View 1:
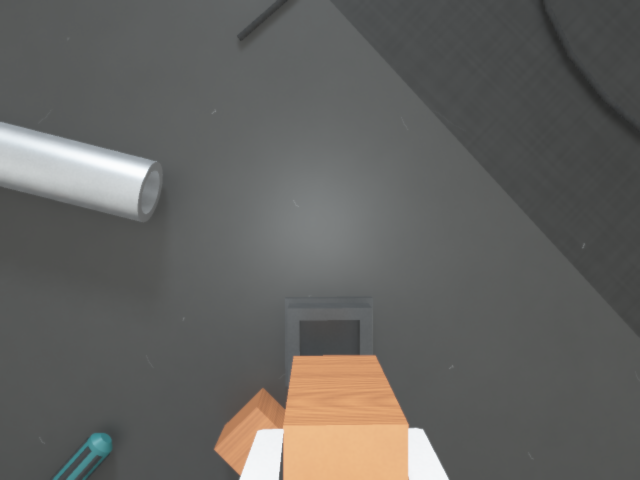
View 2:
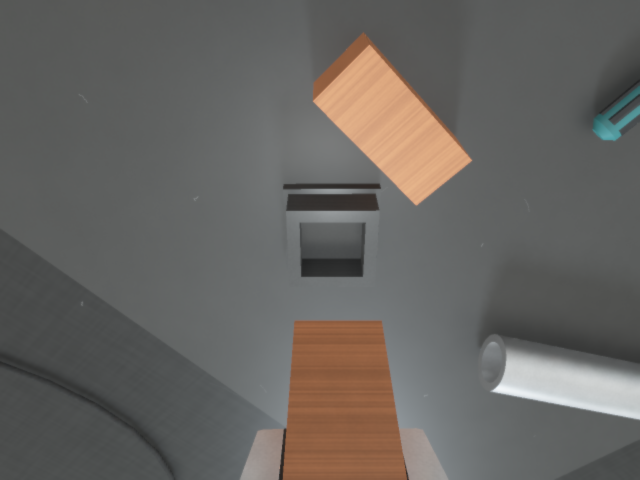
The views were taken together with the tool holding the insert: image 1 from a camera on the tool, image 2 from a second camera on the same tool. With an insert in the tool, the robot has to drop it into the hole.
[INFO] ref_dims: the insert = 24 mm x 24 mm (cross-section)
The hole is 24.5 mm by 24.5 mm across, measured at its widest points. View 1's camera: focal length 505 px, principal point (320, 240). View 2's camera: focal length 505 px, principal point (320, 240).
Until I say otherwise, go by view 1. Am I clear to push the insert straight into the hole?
Yes. It's lined up and straight, so guide it straight in.
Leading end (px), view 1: (334, 396)
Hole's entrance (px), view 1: (329, 350)
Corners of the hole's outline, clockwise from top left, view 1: (299, 320), (360, 320), (360, 380), (299, 380)
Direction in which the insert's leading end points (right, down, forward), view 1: [-0.01, -0.03, 1.00]
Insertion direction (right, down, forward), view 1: [-0.01, -0.02, 1.00]
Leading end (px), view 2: (337, 353)
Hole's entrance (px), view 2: (332, 250)
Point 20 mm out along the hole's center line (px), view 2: (333, 280)
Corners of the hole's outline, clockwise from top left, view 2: (299, 222), (365, 222), (363, 276), (301, 277)
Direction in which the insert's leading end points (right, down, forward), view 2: [0.00, -0.51, 0.86]
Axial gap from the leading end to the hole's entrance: 55.8 mm
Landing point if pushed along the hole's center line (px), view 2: (332, 250)
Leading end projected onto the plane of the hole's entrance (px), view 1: (329, 350)
